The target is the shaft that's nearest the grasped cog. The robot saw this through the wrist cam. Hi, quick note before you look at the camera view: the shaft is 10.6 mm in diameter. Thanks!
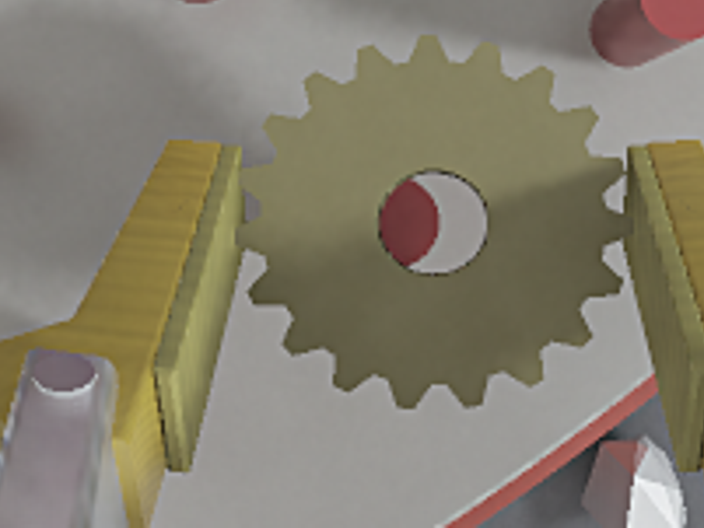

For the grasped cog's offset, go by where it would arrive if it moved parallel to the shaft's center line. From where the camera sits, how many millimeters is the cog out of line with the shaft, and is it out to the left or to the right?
5 mm, to the right
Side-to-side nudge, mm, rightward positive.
-5 mm
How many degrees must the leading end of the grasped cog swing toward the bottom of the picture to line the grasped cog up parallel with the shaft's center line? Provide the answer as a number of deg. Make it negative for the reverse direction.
-2.6
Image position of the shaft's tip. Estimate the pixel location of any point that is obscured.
(388, 222)
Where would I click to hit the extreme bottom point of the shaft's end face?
(388, 269)
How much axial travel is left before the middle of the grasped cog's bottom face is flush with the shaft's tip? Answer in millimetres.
Hard to tell when looking along the axis: about 0 to 11 mm. A look from the side would help.
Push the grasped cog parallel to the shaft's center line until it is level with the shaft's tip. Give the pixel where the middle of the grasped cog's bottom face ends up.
(432, 223)
